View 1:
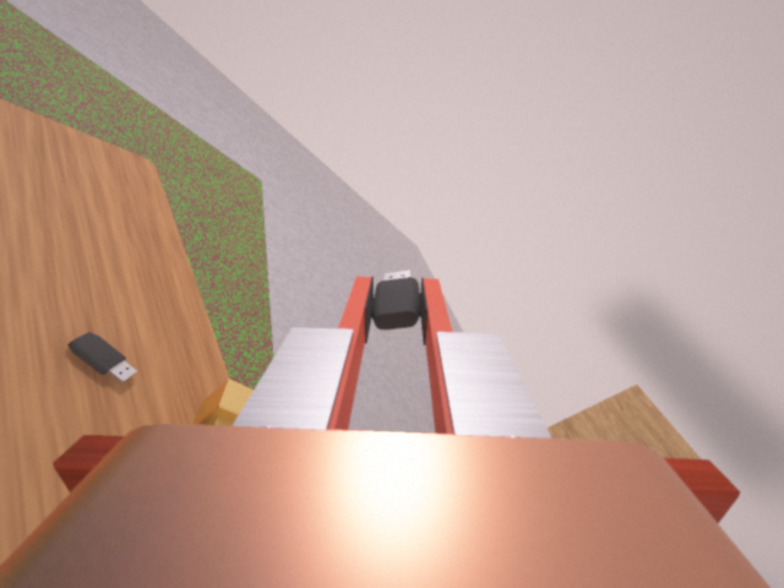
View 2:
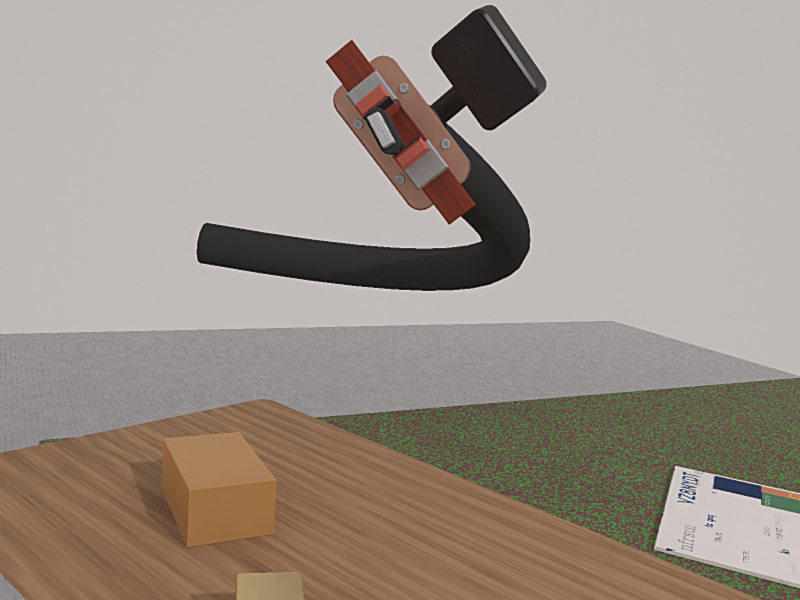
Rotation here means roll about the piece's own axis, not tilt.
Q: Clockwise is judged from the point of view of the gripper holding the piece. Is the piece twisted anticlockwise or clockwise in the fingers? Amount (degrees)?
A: anticlockwise, 9.5 degrees
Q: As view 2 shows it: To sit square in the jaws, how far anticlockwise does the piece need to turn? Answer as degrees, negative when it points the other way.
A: +9.5
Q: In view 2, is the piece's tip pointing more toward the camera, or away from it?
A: toward
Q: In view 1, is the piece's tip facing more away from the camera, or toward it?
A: away
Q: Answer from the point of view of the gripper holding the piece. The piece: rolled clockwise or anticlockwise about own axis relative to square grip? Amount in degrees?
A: anticlockwise, 9.5 degrees
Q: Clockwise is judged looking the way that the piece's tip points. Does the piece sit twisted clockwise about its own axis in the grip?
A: no
